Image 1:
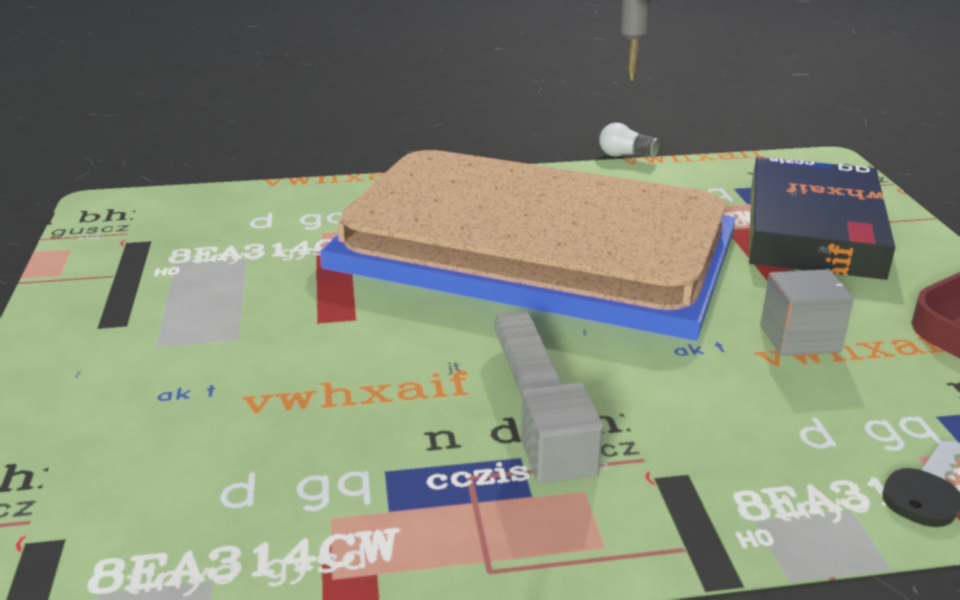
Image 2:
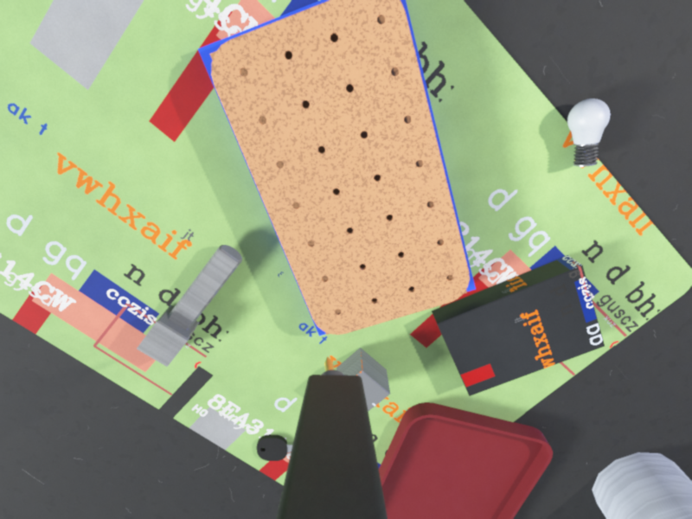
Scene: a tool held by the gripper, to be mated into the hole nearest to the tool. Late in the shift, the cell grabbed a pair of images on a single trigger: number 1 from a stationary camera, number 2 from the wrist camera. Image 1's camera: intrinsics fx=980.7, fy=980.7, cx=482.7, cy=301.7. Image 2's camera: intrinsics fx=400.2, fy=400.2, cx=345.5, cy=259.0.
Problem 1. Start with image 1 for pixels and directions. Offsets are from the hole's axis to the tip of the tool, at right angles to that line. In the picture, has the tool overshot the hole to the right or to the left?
It has overshot to the right.

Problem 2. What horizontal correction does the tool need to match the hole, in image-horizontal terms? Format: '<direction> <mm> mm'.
left 2.1 mm

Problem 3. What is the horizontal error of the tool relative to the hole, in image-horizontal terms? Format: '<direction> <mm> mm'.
right 2.1 mm

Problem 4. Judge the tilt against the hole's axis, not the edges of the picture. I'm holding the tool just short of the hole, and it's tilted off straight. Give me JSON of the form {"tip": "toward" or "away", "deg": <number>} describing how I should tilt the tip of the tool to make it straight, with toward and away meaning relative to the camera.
{"tip": "away", "deg": 9}

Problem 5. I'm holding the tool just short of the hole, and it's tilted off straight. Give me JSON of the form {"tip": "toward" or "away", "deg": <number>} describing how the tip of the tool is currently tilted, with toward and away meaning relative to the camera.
{"tip": "toward", "deg": 9}

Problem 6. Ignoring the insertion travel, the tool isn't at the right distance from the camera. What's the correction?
Bring it closer to the camera.

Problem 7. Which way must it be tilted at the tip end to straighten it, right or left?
left
